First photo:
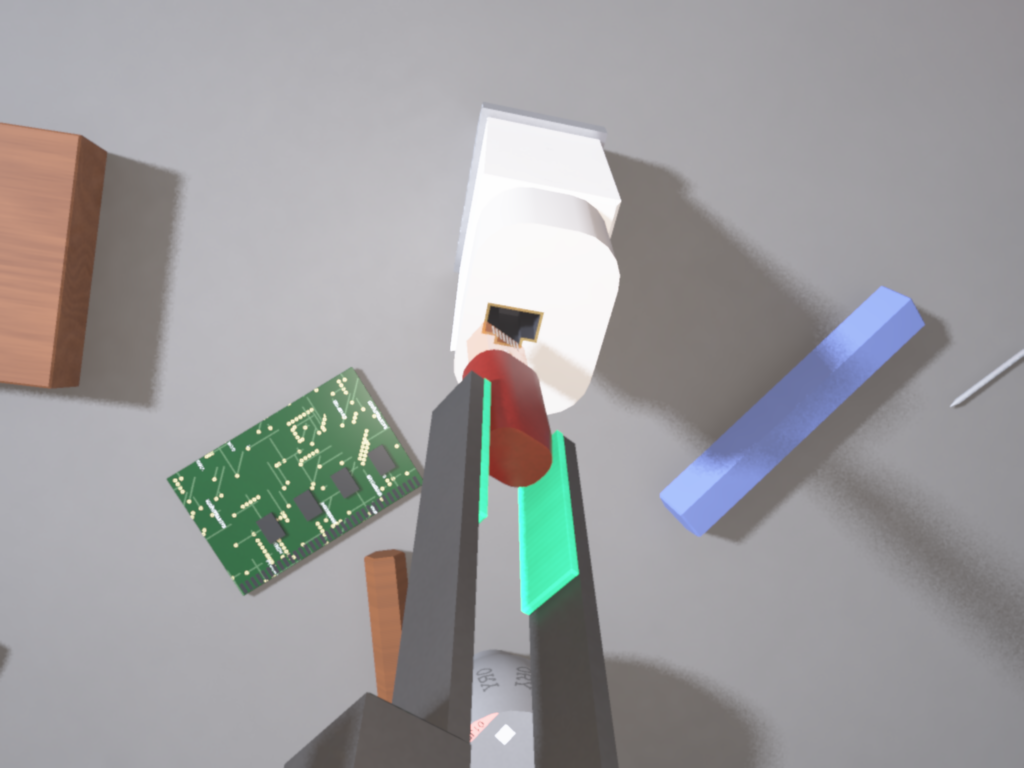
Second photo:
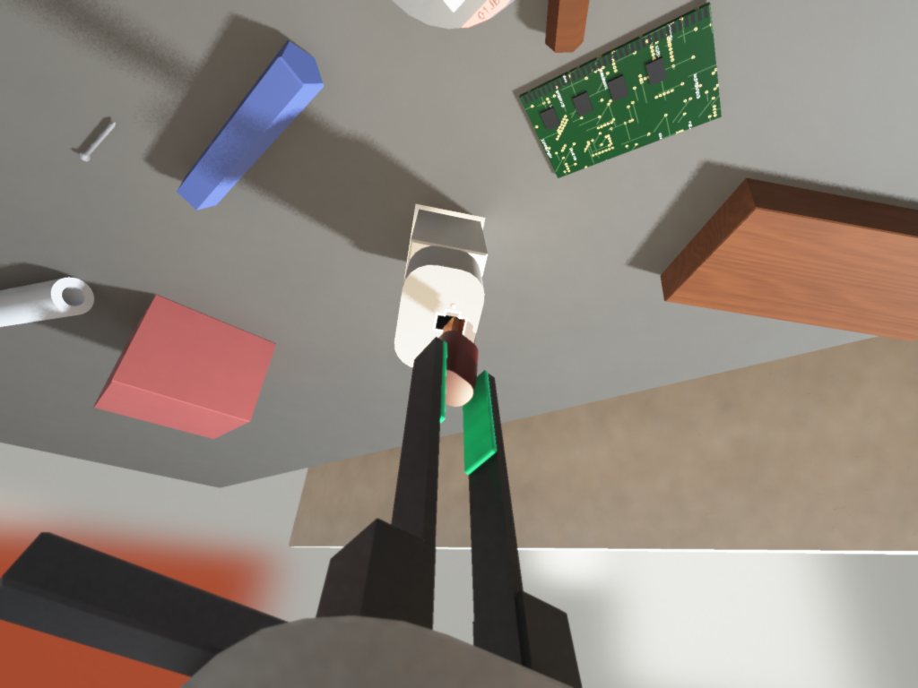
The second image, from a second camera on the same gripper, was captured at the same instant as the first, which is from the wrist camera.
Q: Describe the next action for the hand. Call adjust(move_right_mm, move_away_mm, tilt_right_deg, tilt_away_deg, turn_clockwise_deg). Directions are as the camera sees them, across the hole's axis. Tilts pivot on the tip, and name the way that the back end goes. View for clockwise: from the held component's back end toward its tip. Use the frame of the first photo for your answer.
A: adjust(4.0, -1.2, -5, -1, -29)
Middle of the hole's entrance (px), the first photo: (512, 322)
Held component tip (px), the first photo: (495, 343)
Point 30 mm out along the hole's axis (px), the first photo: (513, 393)
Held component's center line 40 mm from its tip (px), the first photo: (512, 453)
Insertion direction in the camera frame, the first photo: [-0.01, -0.54, 0.84]
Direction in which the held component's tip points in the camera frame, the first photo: [-0.10, -0.55, 0.83]
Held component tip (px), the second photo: (459, 330)
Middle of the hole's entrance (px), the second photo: (450, 324)
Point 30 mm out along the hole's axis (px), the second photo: (449, 362)
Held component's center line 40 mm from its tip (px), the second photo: (450, 386)
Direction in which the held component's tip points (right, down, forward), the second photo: [0.08, -0.49, 0.87]
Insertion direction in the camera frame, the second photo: [-0.01, -0.50, 0.87]
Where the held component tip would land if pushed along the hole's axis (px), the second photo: (459, 321)
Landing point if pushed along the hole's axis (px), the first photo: (495, 327)

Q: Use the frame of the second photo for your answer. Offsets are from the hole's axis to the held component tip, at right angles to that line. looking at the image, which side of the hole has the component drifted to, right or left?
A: right

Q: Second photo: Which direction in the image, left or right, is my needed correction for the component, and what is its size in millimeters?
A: Left, 4.0 mm
